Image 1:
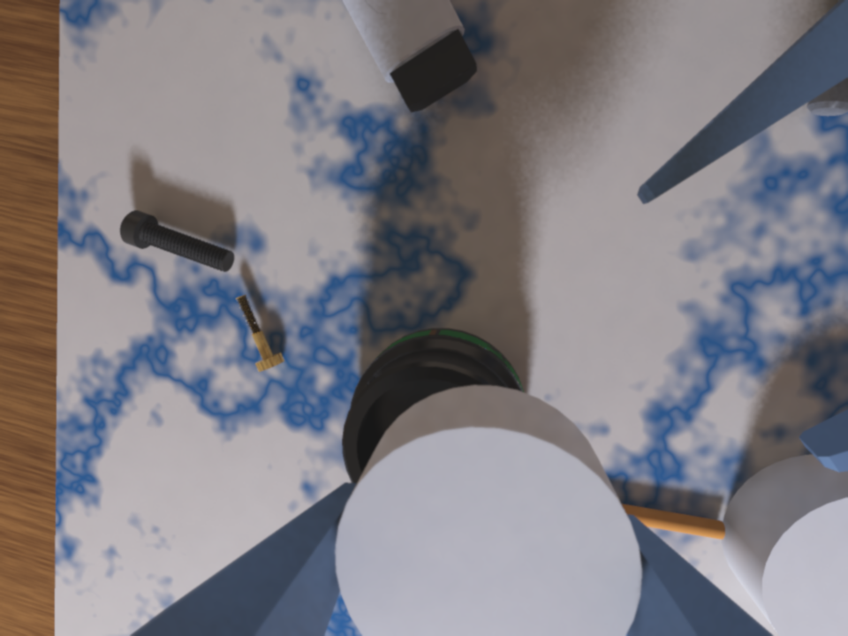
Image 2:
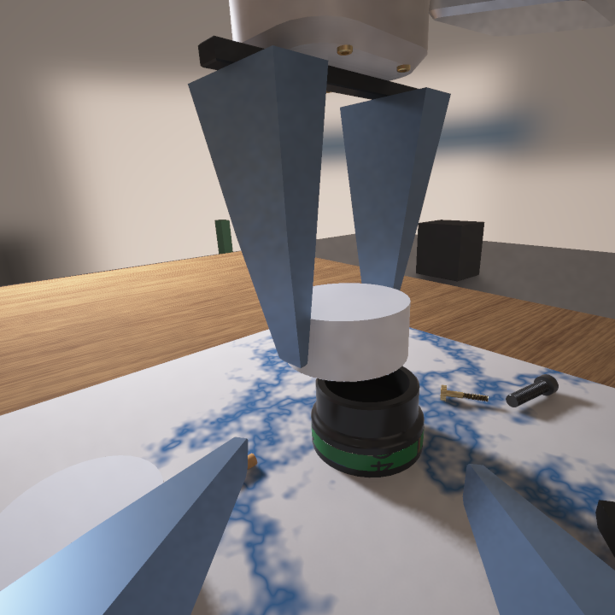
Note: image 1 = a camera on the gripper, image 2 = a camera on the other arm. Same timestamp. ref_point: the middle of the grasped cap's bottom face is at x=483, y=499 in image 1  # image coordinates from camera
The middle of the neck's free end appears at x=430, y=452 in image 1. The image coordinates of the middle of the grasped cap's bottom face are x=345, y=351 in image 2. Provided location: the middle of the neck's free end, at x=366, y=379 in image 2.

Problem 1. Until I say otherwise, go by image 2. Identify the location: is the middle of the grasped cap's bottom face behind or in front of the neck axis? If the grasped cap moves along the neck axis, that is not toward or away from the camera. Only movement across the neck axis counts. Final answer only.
in front
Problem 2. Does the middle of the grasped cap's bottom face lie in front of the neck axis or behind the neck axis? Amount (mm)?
11.4 mm in front
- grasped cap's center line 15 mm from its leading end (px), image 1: x=482, y=537
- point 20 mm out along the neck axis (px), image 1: x=421, y=487
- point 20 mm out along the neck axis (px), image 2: x=366, y=343
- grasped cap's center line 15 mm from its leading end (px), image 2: x=344, y=321
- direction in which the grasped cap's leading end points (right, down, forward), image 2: [0.05, 0.94, 0.32]
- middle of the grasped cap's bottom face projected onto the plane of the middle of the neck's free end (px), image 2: x=346, y=390
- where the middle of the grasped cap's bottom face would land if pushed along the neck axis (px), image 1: x=483, y=461
